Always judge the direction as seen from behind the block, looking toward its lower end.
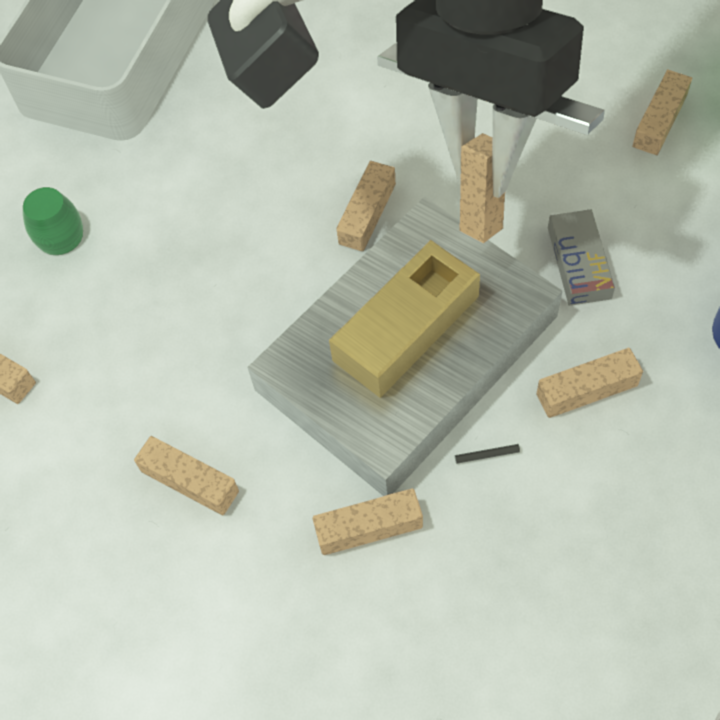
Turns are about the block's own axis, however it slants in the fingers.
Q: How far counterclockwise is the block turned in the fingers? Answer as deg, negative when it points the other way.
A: -8
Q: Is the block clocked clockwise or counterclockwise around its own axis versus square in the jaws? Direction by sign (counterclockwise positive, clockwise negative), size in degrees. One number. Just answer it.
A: -8
